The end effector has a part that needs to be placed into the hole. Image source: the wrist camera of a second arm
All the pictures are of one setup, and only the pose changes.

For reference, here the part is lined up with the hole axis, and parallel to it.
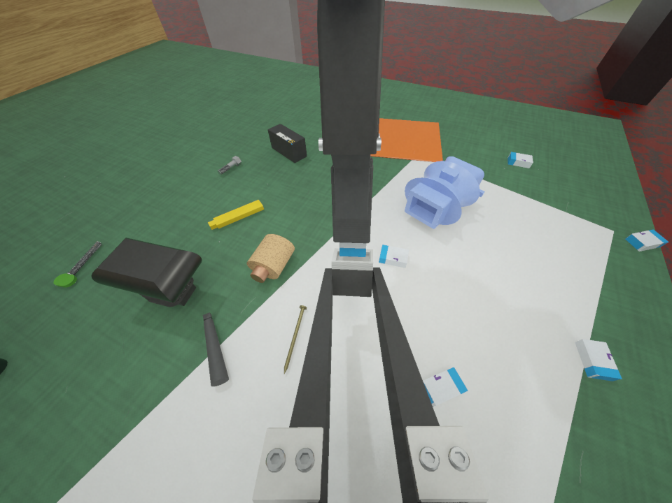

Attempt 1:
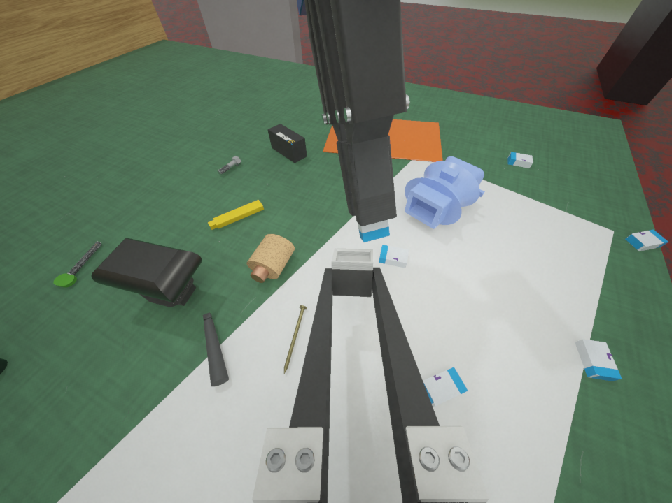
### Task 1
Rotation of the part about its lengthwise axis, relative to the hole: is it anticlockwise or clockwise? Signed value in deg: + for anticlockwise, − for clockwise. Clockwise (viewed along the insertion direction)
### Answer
18

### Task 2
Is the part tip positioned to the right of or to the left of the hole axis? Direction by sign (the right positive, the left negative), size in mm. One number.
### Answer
12

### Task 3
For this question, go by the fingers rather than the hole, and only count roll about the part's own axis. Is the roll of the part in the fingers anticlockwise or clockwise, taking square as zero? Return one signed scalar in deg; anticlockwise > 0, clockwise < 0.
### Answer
0

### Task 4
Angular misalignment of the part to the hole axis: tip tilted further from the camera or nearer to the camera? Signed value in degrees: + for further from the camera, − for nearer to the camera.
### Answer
0

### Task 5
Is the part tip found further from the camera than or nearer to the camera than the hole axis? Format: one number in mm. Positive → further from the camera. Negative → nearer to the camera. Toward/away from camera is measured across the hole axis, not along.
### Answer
0

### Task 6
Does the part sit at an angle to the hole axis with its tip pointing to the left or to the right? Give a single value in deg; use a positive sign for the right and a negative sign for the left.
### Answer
10

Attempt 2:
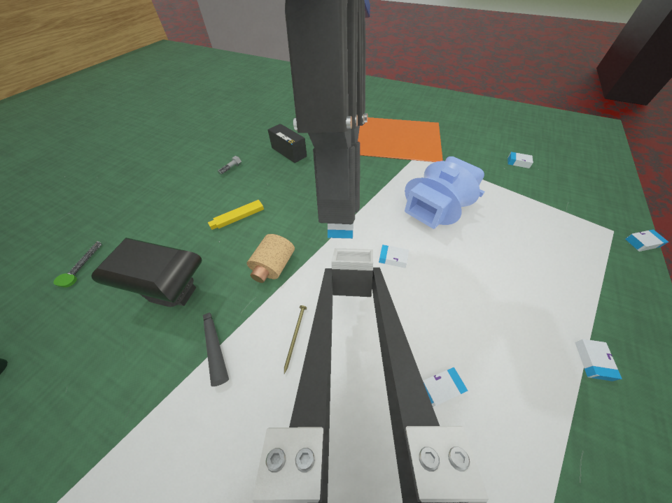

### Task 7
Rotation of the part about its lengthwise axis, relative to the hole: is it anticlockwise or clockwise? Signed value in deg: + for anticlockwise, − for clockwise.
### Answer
2

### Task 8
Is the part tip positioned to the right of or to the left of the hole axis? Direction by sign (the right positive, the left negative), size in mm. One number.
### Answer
-7

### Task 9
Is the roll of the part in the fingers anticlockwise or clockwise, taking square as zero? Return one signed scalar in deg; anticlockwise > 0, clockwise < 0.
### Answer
8

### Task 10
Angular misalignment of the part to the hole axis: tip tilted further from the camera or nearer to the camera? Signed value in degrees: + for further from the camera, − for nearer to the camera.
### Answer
1

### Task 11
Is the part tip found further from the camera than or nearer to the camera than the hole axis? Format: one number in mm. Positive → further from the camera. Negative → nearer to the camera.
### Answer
10

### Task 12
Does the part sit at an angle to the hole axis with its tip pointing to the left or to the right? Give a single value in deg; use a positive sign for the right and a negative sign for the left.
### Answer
-2

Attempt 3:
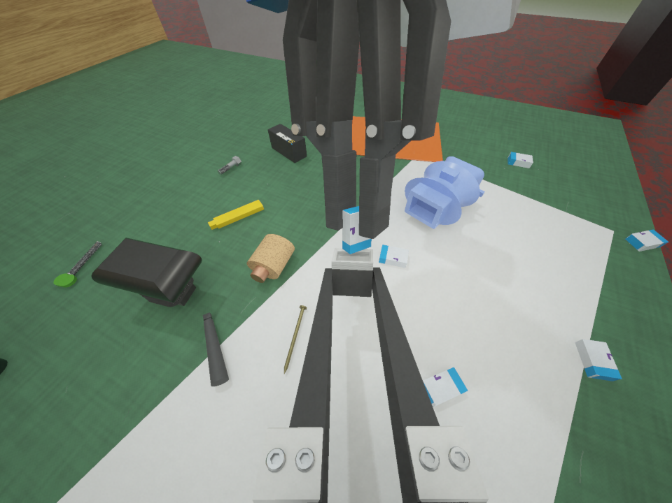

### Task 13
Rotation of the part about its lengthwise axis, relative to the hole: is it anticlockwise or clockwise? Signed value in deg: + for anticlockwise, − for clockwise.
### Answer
39

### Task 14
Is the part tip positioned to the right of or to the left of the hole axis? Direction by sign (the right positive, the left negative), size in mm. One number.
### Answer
2

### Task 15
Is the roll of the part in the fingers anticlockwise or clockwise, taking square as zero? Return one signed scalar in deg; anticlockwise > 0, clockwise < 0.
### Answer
-23

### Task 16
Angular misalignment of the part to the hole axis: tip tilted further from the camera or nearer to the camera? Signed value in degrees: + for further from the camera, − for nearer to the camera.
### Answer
0

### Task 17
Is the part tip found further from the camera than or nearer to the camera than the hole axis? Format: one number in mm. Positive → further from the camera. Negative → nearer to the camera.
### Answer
0

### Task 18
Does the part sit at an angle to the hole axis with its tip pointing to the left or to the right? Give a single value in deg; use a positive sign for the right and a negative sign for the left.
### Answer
0

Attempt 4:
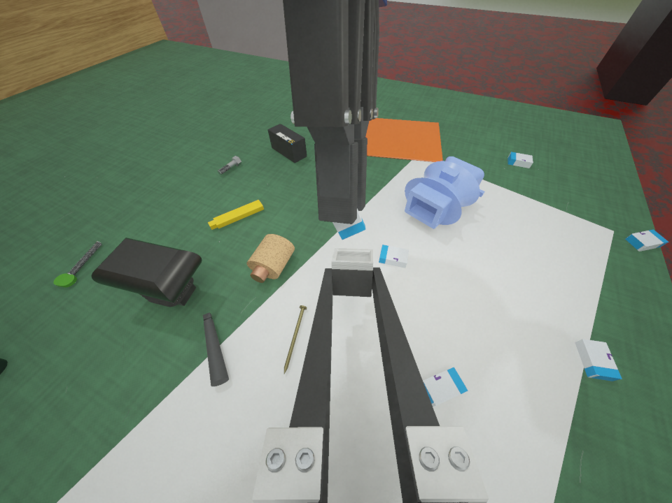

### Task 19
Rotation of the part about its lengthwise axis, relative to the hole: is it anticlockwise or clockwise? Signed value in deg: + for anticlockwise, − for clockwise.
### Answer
5

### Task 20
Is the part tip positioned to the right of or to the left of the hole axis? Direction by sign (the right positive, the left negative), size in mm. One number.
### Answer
0

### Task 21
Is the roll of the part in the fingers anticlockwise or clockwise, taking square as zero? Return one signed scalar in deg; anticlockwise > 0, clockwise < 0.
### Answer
15

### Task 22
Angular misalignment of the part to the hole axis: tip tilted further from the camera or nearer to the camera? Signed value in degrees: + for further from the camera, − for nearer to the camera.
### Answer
-1

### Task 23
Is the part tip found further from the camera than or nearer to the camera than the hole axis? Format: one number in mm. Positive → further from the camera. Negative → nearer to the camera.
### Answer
6

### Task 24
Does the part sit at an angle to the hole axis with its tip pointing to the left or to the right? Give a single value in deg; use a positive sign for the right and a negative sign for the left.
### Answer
26

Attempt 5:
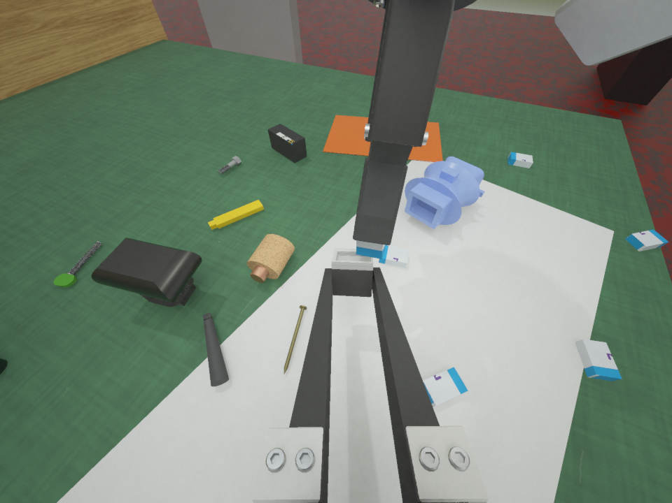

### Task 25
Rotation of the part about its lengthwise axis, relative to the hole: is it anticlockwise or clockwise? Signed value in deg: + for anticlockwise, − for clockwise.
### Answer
-15

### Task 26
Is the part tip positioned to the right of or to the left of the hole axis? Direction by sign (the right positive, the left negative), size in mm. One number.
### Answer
10

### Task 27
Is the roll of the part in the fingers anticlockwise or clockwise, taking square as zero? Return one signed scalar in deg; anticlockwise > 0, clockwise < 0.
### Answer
-15

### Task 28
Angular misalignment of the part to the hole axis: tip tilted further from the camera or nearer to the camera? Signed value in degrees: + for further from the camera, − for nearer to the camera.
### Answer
5

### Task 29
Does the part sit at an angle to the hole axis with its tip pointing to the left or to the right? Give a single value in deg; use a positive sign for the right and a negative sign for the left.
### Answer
0

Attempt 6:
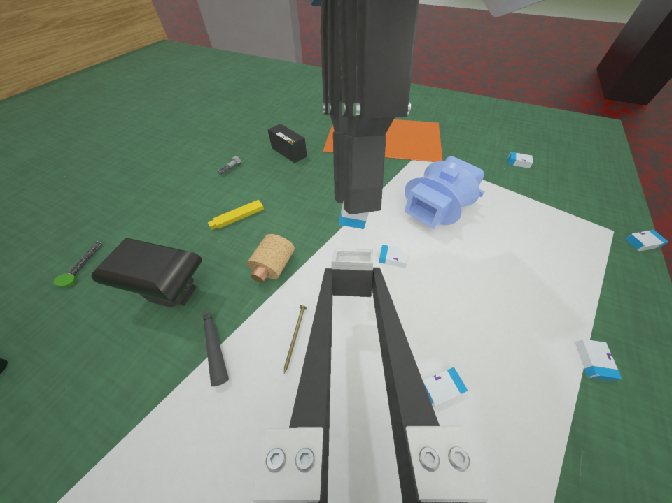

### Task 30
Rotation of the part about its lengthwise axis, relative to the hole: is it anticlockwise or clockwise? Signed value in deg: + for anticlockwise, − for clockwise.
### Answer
9

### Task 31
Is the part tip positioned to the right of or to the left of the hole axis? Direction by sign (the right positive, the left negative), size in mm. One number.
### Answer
-1

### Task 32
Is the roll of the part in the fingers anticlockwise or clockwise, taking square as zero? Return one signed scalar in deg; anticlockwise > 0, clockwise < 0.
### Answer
-13

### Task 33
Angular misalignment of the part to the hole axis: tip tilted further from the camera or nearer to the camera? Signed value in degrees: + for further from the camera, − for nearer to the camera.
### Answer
2

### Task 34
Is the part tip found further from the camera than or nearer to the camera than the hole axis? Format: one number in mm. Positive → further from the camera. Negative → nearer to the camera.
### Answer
14

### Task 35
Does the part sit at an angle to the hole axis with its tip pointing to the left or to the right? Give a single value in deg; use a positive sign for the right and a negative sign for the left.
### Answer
-13

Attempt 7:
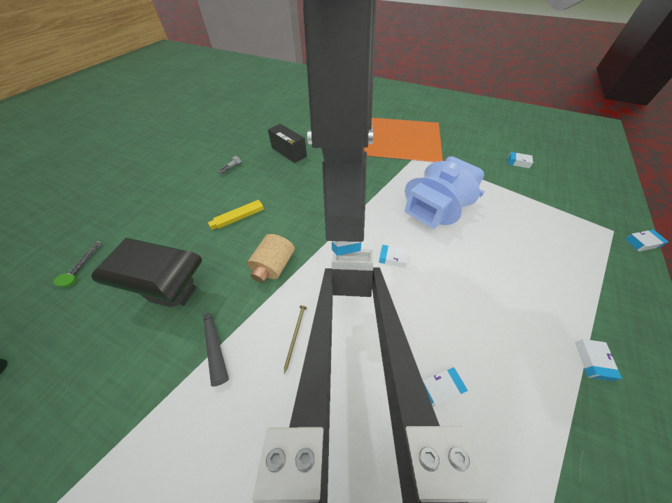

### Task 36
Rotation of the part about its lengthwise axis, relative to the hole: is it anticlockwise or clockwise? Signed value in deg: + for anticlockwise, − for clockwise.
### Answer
31

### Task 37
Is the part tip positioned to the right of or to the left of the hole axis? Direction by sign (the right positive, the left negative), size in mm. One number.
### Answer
-4

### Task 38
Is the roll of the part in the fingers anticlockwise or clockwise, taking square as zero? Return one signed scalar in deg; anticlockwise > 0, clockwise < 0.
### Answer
31

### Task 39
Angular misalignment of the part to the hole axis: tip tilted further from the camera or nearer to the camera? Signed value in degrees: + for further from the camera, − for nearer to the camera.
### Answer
-1

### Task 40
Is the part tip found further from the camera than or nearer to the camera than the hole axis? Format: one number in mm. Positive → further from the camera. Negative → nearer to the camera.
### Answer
-2

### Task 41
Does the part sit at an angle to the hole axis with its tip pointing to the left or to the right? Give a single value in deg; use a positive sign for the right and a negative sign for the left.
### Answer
-3
